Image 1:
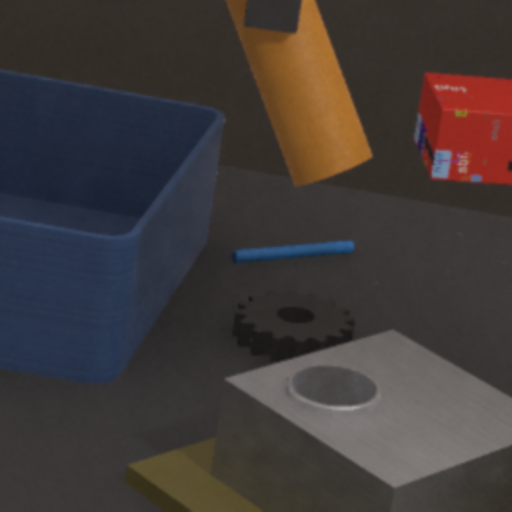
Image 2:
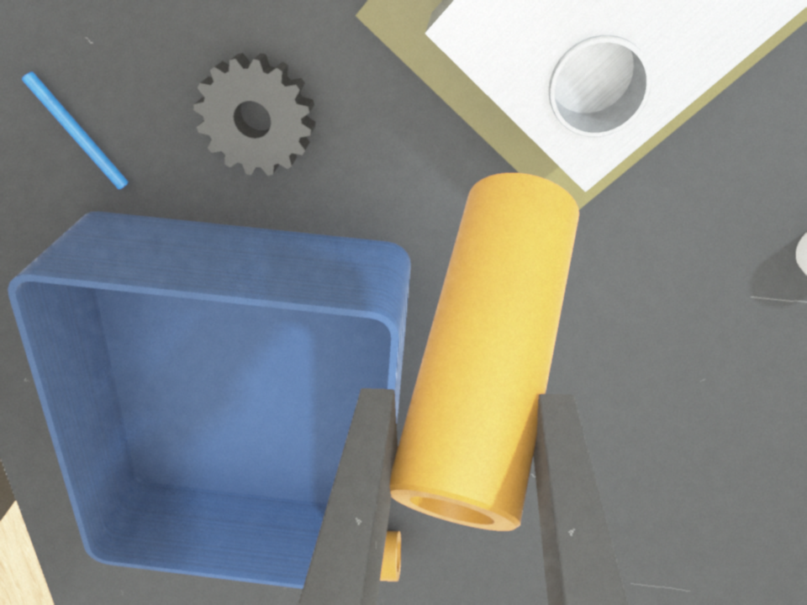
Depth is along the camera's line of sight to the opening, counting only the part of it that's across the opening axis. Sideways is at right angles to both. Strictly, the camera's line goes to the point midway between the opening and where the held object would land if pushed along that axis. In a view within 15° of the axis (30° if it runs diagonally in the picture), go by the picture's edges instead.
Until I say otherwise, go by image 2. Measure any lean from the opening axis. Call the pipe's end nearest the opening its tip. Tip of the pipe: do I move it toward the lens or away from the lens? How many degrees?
Away from the lens, 23.8°
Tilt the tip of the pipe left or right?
Left
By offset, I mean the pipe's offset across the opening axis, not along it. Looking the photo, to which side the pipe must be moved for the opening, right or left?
Right
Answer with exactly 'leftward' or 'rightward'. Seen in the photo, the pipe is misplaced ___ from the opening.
leftward
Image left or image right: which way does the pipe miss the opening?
Image left
